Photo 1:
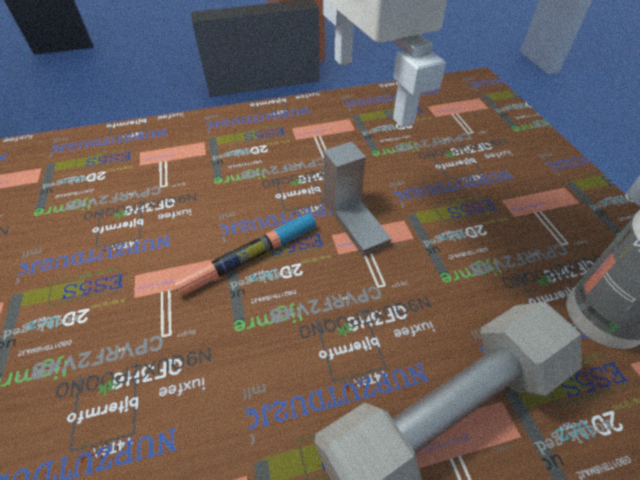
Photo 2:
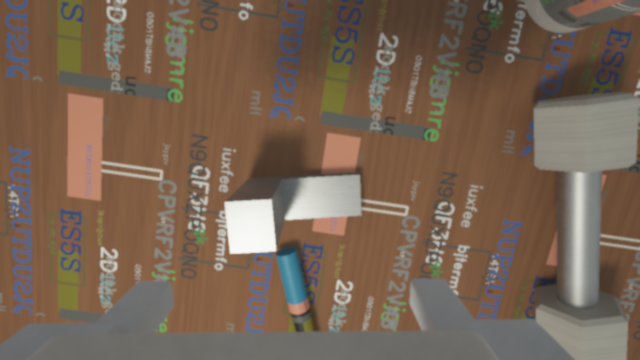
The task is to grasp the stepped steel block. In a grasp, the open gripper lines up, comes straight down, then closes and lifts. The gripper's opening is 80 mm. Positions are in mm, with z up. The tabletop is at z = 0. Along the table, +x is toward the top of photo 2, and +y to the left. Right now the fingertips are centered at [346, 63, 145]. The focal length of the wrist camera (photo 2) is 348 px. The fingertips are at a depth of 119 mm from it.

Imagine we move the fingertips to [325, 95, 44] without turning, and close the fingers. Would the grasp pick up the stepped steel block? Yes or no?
Yes

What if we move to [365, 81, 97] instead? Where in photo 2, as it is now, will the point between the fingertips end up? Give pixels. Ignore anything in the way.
[260, 200]

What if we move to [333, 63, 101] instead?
[299, 268]
